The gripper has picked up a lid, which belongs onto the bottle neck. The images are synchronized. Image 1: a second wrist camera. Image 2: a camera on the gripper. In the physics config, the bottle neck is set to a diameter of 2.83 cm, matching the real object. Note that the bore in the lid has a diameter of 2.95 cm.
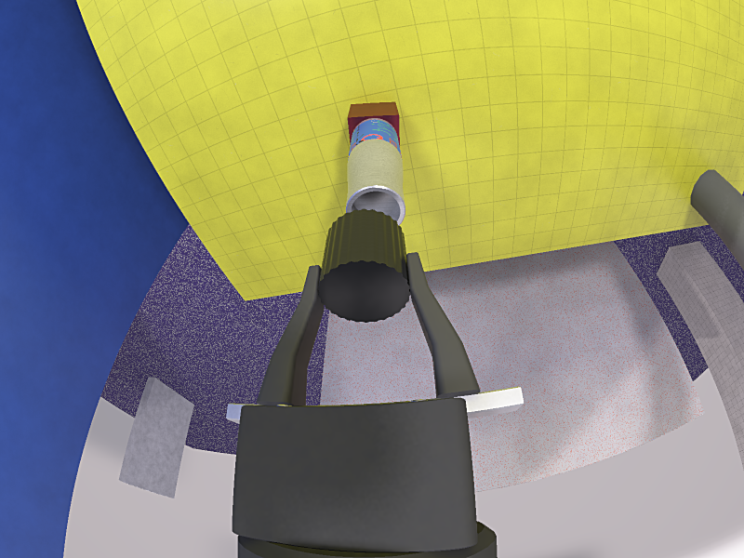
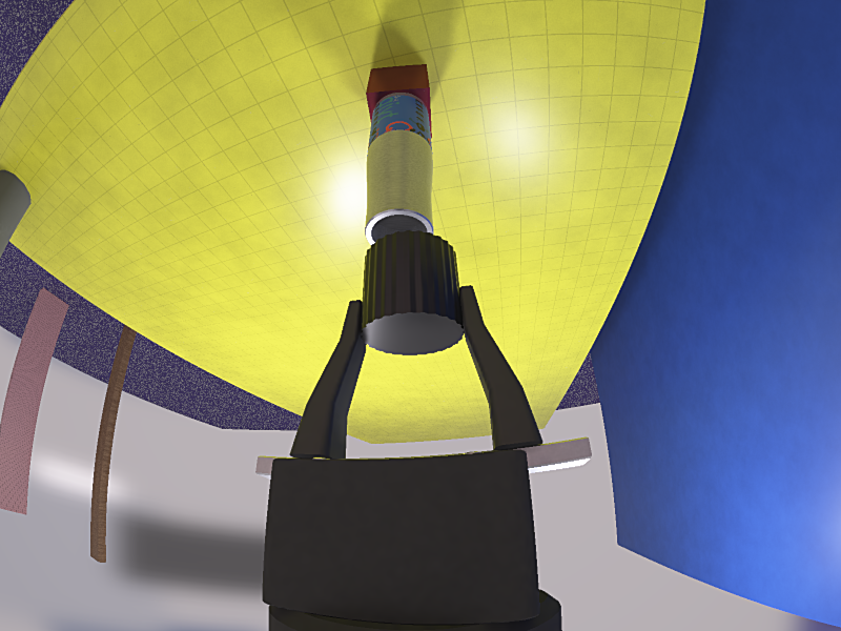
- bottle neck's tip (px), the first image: (375, 212)
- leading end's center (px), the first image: (365, 241)
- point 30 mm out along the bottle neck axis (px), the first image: (376, 254)
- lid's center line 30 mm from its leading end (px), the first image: (364, 292)
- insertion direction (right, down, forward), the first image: [0.00, -0.72, 0.69]
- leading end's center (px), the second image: (410, 260)
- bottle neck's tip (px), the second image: (399, 234)
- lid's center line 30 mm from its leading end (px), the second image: (412, 334)
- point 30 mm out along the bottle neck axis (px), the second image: (399, 296)
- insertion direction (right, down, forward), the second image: [-0.03, -0.88, 0.47]
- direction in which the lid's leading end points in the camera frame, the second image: [-0.03, -0.88, 0.47]
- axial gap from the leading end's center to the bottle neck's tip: 16.8 mm
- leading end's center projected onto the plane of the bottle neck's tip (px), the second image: (409, 227)
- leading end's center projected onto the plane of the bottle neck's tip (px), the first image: (366, 219)
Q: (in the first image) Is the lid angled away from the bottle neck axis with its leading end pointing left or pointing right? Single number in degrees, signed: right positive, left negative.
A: 0.1
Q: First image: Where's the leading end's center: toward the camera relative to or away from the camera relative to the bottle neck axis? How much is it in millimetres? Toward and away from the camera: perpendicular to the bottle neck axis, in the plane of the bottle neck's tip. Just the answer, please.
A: away, 4.1 mm
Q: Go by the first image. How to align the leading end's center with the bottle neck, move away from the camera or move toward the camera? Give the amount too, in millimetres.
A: toward, 4.1 mm
